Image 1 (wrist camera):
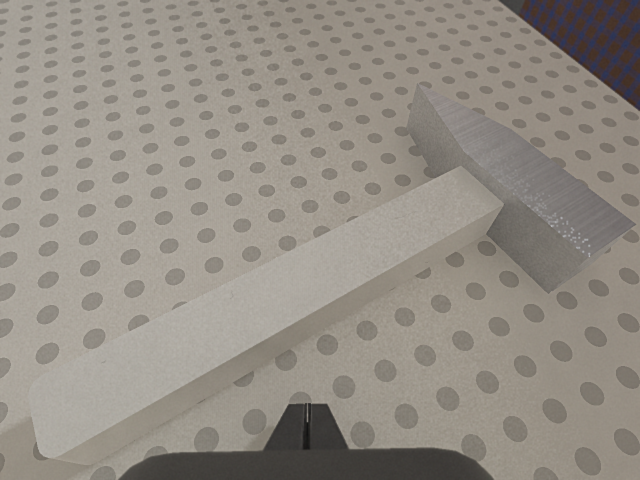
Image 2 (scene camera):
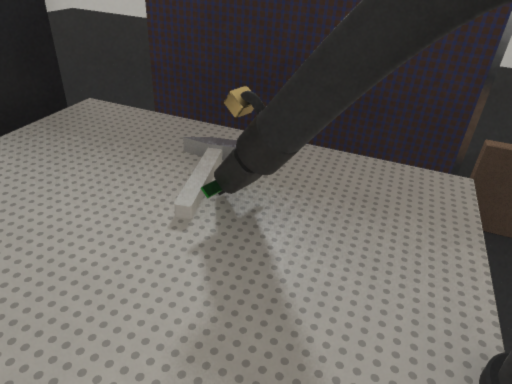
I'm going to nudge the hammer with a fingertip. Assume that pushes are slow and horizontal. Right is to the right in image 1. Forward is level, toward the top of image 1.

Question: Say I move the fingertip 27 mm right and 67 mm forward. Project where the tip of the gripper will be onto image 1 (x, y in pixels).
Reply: (371, 253)

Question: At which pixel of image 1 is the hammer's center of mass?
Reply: (488, 196)

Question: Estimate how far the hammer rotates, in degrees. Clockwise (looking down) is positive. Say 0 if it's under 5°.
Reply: 15

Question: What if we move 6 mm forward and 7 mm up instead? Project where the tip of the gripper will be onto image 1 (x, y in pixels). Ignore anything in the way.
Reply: (307, 391)

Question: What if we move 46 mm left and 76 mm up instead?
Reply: (59, 334)
